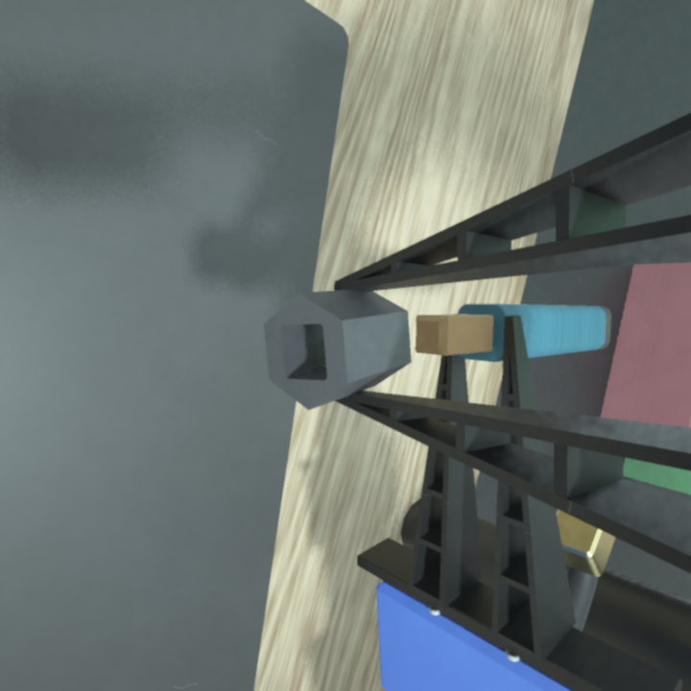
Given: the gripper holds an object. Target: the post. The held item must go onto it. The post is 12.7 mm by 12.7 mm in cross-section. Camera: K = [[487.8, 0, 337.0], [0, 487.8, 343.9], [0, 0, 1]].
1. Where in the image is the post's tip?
[427, 334]
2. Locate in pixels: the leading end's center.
[372, 337]
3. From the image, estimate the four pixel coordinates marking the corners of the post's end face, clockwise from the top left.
[415, 318], [441, 318], [440, 352], [414, 350]
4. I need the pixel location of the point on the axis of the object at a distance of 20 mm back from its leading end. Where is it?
[330, 346]
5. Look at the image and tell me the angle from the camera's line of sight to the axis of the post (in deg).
38°
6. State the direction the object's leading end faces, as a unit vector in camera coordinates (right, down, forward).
[0.59, -0.12, 0.80]
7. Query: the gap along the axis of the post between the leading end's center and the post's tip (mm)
25 mm
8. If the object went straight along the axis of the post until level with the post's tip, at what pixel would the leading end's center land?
[427, 334]
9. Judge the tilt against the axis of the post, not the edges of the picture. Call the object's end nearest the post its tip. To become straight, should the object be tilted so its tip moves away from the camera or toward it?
It should be tilted so its tip moves toward the camera.
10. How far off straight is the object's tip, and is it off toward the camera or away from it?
12°, away from the camera
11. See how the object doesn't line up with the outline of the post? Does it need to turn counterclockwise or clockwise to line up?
clockwise
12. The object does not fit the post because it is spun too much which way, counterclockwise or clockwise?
counterclockwise
